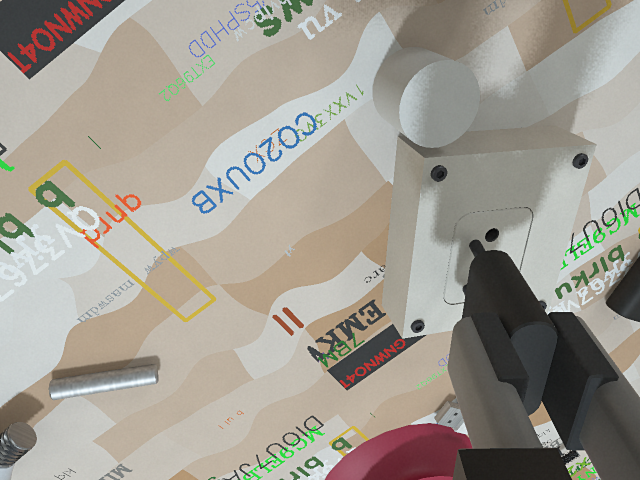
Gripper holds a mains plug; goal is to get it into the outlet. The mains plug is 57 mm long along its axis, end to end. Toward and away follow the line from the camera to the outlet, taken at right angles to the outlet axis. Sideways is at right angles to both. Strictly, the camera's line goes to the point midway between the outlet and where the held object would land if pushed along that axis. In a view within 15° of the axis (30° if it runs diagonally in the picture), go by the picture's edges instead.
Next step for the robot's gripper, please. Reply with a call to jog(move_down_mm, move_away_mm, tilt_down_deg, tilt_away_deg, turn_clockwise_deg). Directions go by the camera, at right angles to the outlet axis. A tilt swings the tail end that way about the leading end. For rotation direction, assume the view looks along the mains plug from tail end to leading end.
jog(-6.5, 2.9, -10, 11, 1)
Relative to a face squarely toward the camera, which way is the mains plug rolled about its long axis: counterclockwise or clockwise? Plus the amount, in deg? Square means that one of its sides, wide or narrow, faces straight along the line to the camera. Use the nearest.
Clockwise, 29.1°
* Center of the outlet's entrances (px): (487, 257)
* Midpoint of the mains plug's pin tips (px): (471, 266)
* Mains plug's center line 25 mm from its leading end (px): (491, 306)
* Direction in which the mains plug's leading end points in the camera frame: [-0.01, -0.49, 0.87]
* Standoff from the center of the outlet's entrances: 0.7 mm
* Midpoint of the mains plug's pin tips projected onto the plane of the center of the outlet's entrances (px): (470, 265)
